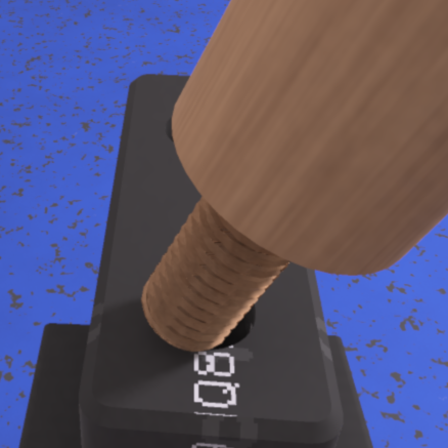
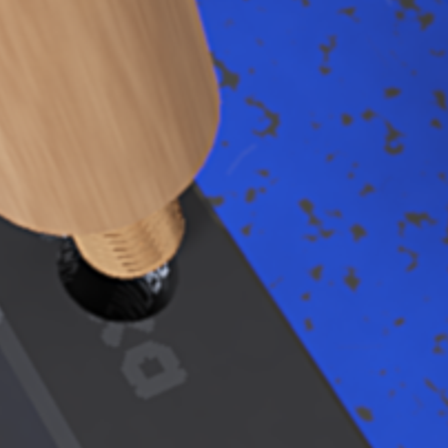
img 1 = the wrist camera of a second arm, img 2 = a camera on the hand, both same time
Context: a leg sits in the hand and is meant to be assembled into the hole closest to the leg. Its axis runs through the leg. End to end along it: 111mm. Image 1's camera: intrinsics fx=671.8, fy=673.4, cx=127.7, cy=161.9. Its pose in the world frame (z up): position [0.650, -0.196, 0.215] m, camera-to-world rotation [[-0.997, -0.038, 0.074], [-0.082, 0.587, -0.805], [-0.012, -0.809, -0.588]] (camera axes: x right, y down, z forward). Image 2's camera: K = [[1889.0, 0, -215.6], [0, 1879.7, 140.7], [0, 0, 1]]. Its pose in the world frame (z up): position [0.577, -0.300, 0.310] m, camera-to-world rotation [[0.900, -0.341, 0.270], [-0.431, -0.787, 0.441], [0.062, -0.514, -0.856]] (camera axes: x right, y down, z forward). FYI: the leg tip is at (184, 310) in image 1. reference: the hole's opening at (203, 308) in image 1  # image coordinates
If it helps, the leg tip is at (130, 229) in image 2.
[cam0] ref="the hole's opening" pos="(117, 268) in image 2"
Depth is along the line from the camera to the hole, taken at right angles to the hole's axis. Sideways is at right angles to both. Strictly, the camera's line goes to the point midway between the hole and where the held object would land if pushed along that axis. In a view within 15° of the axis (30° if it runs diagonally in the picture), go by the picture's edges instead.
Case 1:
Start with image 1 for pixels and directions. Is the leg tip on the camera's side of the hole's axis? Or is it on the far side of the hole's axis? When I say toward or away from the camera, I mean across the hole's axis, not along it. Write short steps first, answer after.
Image 1: leading end at (184, 310), hole at (203, 308)
Image 2: leading end at (130, 229), hole at (117, 268)
Let g be the gap along the axis, d the offset away from image 1's camera, and s the offset to the right in image 1
s ≈ -2.0 mm
In image 1 it looks -0.5 mm out along the axis: 0.67 g + 0.74 d + 0.01 s = -0.5
In image 2 it looks 3.7 mm out along the axis: 0.49 g - 0.59 d - 0.64 s = 3.7
Solving: g = 2.0 mm, d = -2.4 mm
Answer: Camera's side
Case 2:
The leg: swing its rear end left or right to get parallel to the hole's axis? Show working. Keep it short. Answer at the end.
Leading end at (184, 310)
30 mm back along its center line: (342, 99)
If it were straight, that would be at (205, 46)
The difference has a component of 140.5 px right
At about 13.43 px/mm, that's 140.5 / 13.43 = 10.5 mm
Its rear end leans asin(10.5 / 30) = 20° that way, so its leading end points left
Answer: Left
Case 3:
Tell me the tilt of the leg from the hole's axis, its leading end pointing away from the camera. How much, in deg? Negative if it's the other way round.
6
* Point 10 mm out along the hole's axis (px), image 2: (140, 216)
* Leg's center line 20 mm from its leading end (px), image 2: (90, 130)
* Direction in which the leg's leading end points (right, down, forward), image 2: [0.32, 0.45, 0.84]
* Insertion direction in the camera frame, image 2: [-0.05, 0.51, 0.86]
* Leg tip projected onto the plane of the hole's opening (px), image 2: (125, 239)
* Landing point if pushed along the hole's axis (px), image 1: (183, 323)
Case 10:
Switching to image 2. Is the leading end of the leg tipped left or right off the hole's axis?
Right
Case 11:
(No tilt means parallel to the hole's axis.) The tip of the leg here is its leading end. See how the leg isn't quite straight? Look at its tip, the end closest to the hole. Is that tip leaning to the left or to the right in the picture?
Right
